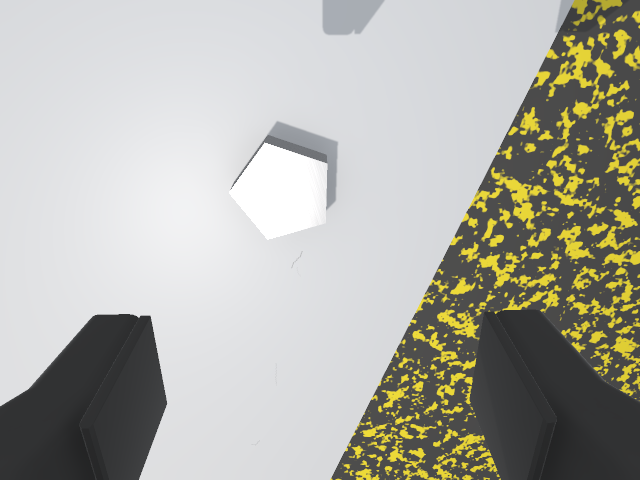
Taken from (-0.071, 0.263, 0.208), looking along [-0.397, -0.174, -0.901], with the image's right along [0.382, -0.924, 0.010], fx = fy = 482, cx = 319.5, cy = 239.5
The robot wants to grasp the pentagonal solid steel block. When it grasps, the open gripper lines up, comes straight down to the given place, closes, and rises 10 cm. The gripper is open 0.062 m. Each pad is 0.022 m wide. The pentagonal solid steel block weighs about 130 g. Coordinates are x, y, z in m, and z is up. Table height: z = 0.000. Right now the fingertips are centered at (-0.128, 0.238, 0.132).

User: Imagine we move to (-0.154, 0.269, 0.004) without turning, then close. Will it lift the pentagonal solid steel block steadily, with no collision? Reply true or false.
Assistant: false

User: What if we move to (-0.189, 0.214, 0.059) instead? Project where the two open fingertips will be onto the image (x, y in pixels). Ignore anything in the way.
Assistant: (235, 368) and (393, 366)

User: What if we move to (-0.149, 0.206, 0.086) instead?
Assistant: (288, 340) and (487, 338)
